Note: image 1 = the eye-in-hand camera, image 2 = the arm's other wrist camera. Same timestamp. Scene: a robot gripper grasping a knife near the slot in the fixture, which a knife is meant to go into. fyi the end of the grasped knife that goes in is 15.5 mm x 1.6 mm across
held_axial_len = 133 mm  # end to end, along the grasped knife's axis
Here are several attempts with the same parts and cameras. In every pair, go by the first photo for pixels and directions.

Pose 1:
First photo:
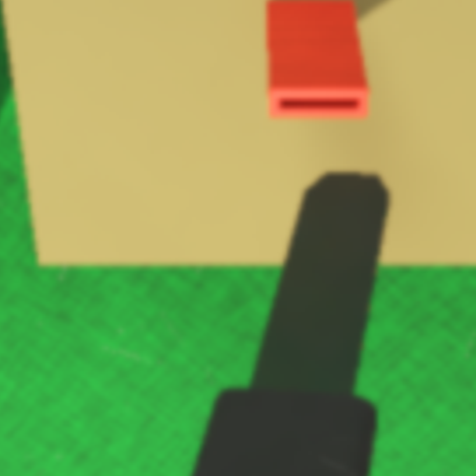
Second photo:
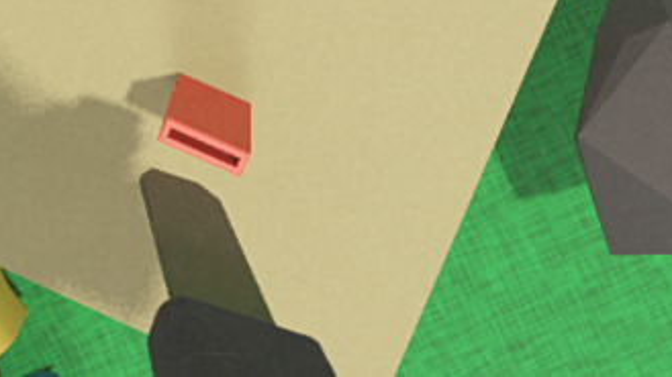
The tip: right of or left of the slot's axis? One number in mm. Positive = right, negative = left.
+4.7

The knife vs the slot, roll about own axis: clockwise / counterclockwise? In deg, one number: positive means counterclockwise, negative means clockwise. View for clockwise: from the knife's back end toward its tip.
+2.9

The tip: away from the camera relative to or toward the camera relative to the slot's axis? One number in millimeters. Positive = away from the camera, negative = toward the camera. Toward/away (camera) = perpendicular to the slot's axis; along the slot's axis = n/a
+1.1

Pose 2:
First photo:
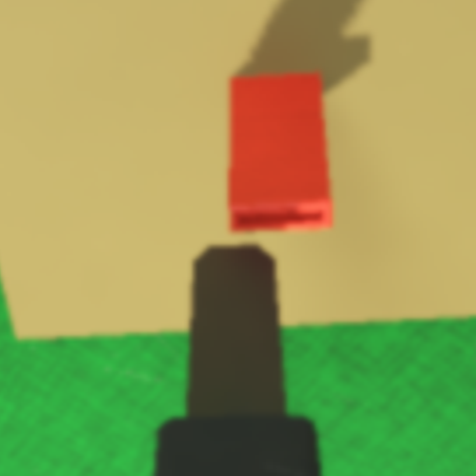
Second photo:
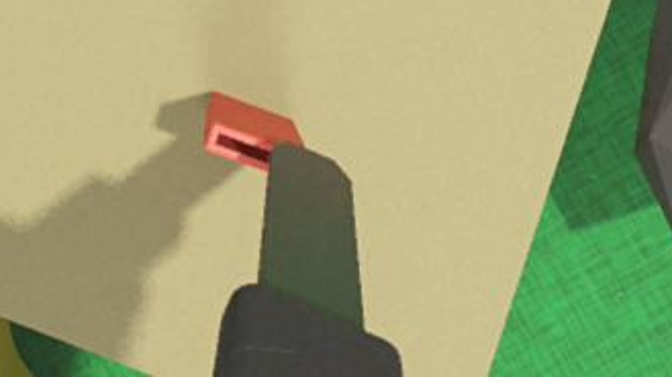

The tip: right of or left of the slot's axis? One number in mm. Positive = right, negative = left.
-9.0

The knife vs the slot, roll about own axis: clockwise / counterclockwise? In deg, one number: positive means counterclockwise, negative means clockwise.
-2.5

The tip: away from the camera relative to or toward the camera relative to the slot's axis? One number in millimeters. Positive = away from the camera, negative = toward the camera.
+4.3

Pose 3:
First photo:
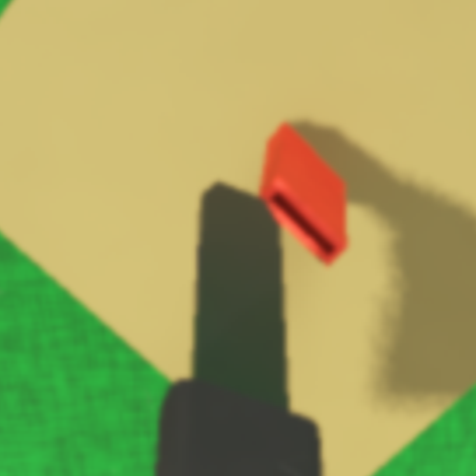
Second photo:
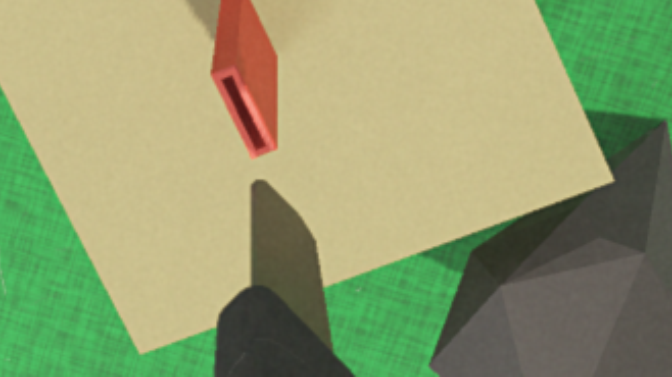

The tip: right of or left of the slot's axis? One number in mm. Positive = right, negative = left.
-12.7

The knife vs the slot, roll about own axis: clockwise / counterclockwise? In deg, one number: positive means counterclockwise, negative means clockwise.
+20.4

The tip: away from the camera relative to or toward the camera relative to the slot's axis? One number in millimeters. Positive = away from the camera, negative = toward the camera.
-7.6

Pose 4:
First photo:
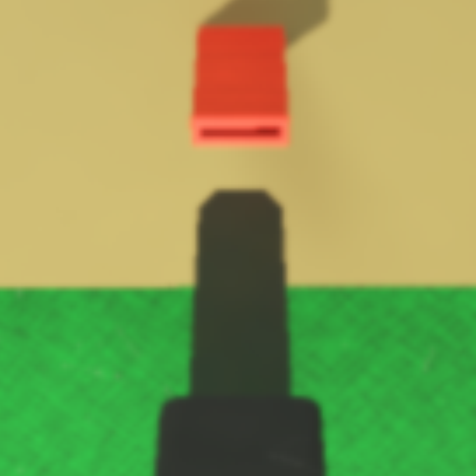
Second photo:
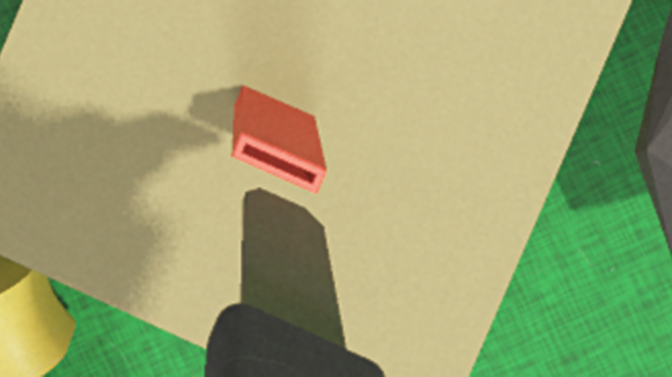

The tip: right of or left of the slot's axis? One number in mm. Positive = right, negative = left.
0.0

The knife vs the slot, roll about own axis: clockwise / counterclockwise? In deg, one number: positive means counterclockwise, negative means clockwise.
0.0

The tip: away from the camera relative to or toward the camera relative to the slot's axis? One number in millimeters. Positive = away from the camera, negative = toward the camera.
0.0
